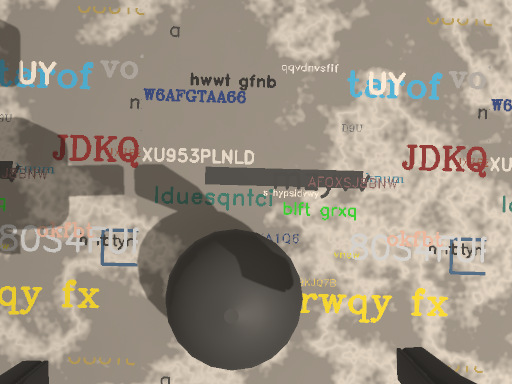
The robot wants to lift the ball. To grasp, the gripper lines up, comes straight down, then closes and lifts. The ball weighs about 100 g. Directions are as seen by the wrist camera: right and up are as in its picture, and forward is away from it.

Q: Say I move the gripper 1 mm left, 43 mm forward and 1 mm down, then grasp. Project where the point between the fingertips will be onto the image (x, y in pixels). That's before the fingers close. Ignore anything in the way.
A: (230, 329)

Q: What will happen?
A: The fingers miss it, and close on air.
